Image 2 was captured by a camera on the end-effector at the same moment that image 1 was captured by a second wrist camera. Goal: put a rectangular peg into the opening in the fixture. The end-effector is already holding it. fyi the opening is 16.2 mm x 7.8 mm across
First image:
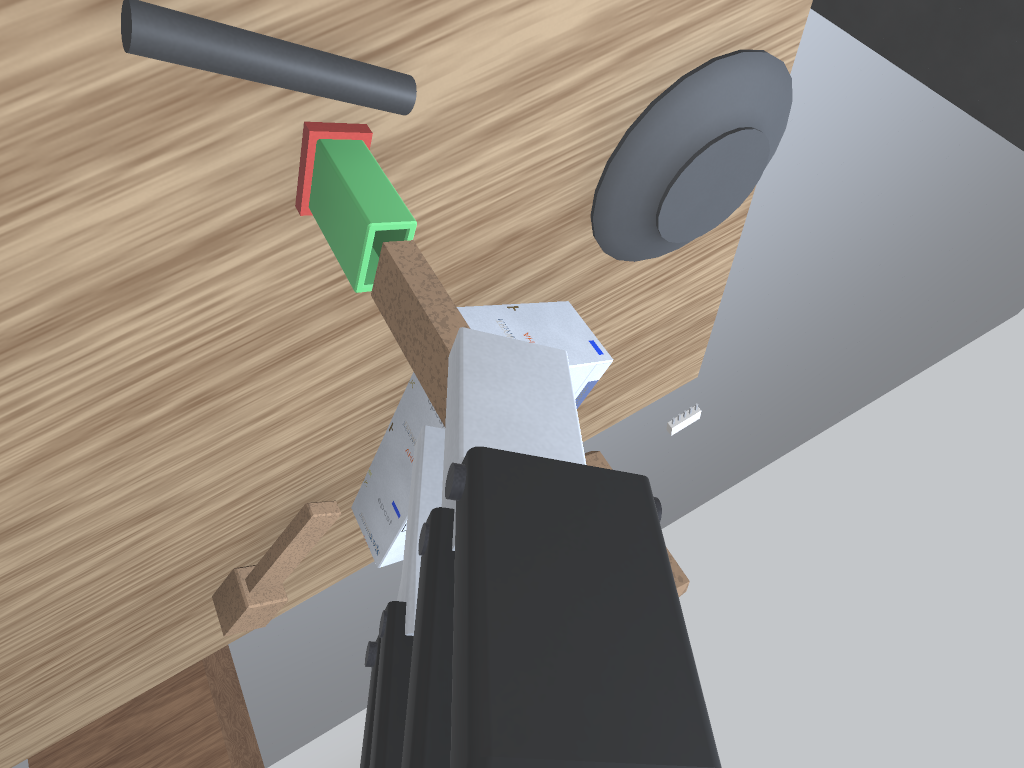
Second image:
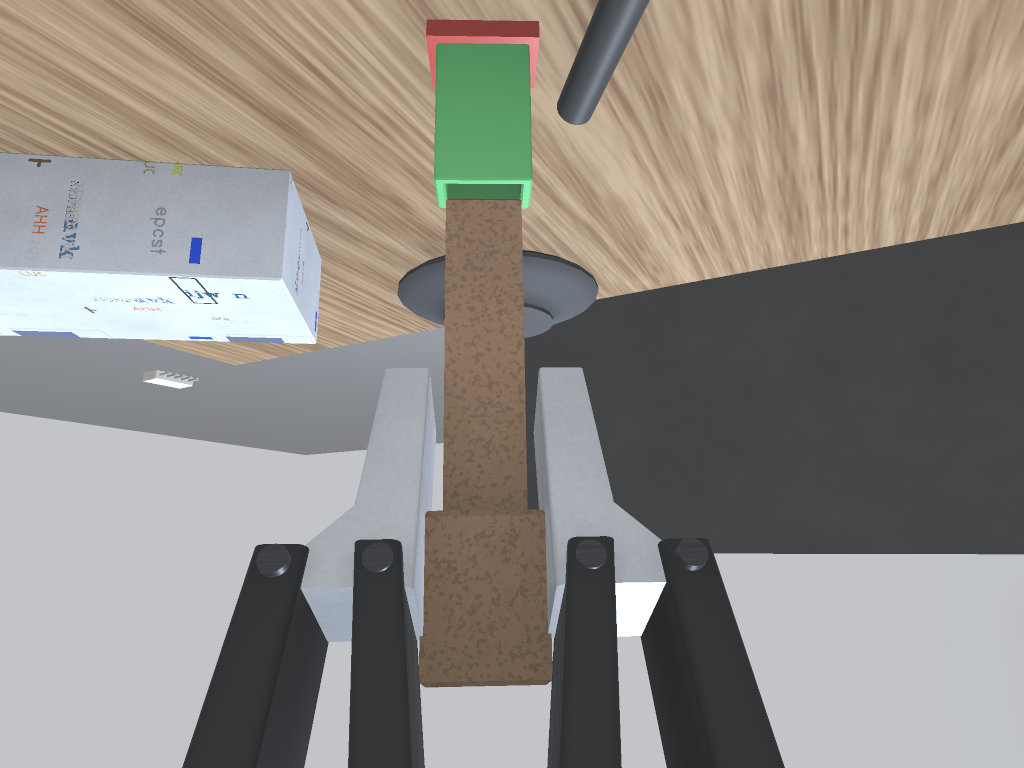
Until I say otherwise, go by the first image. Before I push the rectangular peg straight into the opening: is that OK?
Yes. It's lined up and straight, so push it straight in.
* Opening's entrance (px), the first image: [385, 259]
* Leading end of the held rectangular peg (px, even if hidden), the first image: [390, 266]
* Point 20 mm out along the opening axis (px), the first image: [421, 317]
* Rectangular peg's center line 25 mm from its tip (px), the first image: [436, 342]
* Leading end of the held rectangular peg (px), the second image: [483, 206]
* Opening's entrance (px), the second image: [483, 194]
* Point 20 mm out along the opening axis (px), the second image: [483, 280]
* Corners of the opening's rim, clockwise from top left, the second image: [445, 184], [521, 185], [519, 204], [447, 203]
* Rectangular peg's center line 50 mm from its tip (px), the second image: [484, 434]
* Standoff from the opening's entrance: 3 mm
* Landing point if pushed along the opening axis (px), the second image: [483, 194]
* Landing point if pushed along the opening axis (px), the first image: [385, 258]

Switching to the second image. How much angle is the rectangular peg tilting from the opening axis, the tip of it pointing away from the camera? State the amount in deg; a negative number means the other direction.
0.0

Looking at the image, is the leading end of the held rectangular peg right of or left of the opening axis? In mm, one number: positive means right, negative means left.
0

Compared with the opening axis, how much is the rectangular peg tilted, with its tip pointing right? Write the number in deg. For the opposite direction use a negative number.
-0.1
